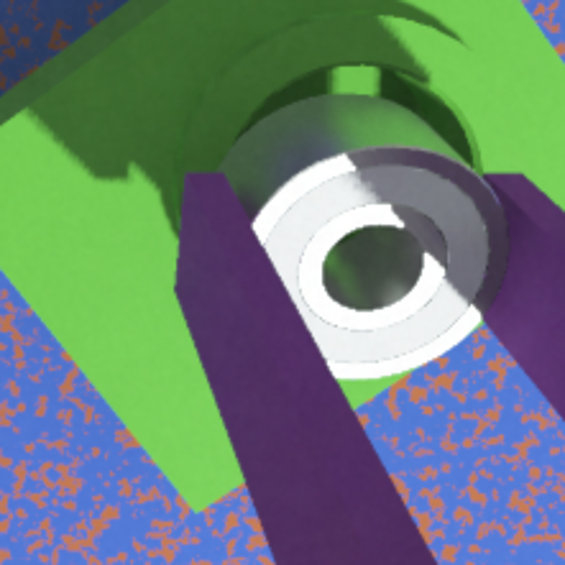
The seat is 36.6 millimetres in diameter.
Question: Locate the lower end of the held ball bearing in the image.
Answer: [328, 206]
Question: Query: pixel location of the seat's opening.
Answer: [352, 186]
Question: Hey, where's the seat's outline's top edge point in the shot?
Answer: [360, 66]
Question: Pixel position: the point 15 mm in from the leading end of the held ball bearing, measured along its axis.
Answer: [368, 261]
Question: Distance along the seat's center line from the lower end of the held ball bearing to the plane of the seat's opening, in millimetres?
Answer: 5.6 mm
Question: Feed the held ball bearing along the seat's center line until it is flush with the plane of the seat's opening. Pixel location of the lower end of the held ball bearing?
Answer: [316, 194]
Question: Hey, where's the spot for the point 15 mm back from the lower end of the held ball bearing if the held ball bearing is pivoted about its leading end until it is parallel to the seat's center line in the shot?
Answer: [366, 241]
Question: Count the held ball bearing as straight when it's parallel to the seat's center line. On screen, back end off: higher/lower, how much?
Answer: Lower, 11.3°
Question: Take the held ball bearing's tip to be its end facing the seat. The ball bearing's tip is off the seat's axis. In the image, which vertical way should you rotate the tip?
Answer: Down
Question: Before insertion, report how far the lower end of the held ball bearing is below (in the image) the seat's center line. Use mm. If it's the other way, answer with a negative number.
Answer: 1.3
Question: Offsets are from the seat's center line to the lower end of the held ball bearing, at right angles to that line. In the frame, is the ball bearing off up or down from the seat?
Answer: down
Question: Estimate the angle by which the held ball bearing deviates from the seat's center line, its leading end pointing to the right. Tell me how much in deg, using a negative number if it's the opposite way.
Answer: -2.1
